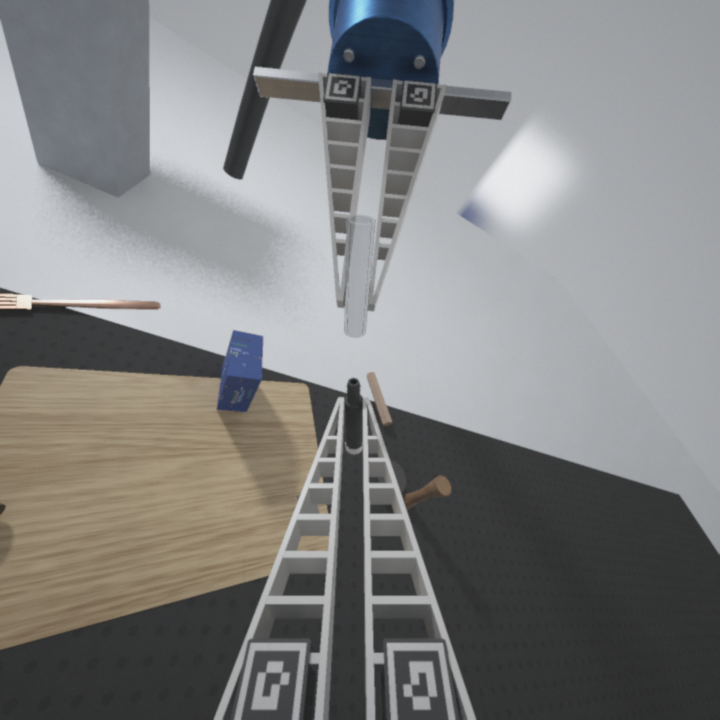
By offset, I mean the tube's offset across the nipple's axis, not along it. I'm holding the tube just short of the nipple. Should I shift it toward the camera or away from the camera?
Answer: I should shift it toward the camera.

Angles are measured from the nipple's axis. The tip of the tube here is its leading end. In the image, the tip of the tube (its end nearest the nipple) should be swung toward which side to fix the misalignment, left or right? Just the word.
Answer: right

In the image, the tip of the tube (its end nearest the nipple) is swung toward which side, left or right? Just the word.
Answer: left

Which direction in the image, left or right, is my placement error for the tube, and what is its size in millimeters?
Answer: Right, 1.0 mm

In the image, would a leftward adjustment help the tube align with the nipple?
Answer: Yes
